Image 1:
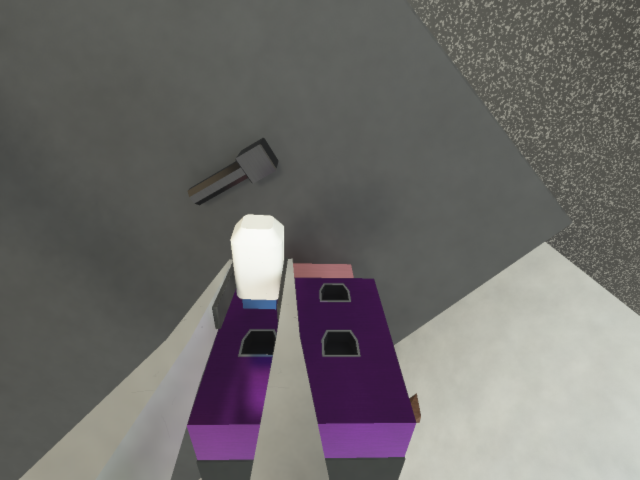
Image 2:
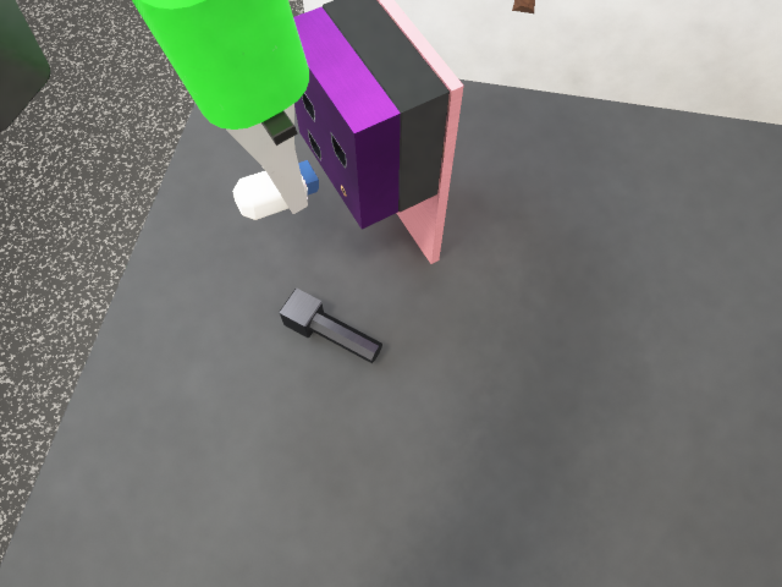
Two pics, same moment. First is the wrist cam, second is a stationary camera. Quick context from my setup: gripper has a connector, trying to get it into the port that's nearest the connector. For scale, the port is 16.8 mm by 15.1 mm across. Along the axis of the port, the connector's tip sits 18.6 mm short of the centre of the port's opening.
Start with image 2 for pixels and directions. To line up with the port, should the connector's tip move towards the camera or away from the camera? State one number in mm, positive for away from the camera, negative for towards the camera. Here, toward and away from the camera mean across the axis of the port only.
-10.4
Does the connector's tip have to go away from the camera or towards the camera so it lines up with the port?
towards
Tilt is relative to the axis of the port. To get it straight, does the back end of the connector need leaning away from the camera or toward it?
Away from the camera
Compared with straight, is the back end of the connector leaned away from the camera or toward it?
Toward the camera
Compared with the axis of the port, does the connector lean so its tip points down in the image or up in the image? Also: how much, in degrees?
5.4° down
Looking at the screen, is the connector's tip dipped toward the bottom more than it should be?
Yes
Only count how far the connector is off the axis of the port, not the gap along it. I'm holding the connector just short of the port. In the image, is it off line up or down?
down
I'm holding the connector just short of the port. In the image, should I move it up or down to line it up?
up
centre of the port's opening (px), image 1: (260, 342)
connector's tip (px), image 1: (261, 298)
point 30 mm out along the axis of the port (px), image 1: (256, 298)
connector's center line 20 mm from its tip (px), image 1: (260, 269)
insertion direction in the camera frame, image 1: [-0.04, 0.87, 0.50]
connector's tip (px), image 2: (313, 177)
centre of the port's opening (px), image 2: (339, 152)
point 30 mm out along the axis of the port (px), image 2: (293, 172)
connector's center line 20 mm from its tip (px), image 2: (282, 187)
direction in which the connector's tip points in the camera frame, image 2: [0.88, -0.36, 0.30]
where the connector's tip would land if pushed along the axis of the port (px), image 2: (340, 165)
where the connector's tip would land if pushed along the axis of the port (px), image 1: (263, 323)
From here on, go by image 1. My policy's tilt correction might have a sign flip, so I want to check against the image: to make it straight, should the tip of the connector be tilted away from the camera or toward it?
The tip should be tilted toward the camera.
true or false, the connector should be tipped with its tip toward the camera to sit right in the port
true
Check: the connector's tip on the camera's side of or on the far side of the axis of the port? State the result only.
far side
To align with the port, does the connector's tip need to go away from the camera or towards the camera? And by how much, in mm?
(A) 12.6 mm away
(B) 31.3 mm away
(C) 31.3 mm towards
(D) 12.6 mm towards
D
